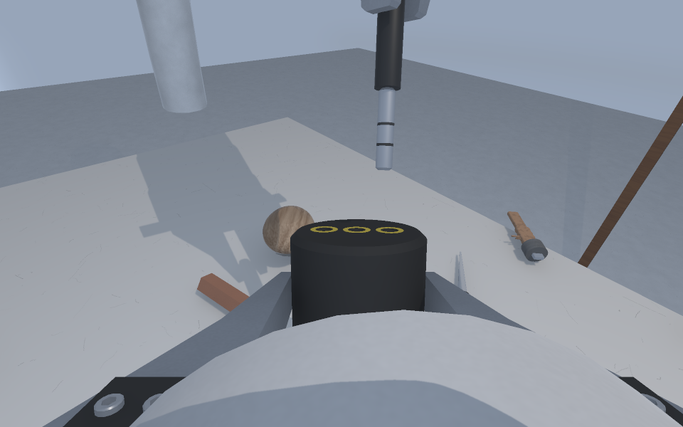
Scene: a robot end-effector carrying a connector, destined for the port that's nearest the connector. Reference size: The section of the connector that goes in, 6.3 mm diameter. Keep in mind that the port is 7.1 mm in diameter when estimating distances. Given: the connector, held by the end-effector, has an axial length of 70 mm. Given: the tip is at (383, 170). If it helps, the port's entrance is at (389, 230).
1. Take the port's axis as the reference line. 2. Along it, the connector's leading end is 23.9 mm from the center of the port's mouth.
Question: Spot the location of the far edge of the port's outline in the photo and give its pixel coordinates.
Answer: (389, 228)
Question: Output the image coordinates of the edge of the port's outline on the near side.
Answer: (389, 232)
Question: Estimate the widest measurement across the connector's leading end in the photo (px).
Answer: 12 px
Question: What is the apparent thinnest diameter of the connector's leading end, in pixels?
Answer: 0 px
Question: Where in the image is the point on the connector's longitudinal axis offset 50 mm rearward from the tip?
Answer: (390, 31)
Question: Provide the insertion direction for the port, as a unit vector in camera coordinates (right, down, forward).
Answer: [0.00, 0.99, 0.15]
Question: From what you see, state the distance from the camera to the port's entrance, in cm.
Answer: 13.4 cm
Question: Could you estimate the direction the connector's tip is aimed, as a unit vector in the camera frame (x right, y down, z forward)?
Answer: [-0.03, 0.99, 0.13]
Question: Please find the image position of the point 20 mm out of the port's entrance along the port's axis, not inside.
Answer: (390, 180)
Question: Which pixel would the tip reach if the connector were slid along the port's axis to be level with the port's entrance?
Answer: (382, 231)
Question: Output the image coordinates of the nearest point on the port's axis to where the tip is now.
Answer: (390, 169)
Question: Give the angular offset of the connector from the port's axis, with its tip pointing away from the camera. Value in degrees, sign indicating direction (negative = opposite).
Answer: -2
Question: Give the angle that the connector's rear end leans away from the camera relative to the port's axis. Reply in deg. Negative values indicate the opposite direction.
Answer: +2
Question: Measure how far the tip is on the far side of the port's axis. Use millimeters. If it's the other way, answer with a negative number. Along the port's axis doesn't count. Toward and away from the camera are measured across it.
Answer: -3
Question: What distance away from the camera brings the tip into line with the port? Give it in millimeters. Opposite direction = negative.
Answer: +3
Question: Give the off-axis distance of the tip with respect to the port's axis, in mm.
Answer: 4 mm
